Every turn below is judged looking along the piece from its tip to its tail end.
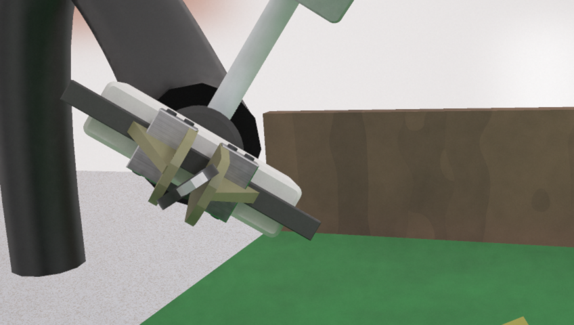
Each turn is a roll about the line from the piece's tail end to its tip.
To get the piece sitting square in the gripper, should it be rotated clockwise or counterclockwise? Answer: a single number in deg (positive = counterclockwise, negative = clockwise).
+26.7
